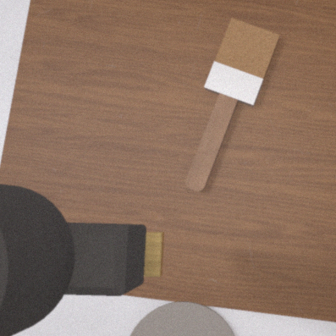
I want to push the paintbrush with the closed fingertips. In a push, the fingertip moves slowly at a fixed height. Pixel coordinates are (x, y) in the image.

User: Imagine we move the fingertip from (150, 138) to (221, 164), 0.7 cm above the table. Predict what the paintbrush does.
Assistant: It slides, and turns counterclockwise by about 20° (seen from above).
